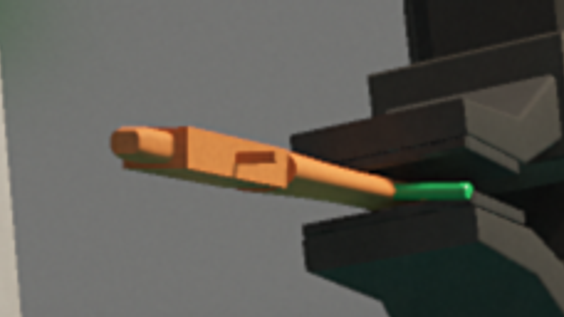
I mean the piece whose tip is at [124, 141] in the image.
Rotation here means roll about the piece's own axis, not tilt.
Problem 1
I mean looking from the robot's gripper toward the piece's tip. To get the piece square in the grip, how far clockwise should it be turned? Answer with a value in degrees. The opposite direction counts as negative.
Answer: +10.6
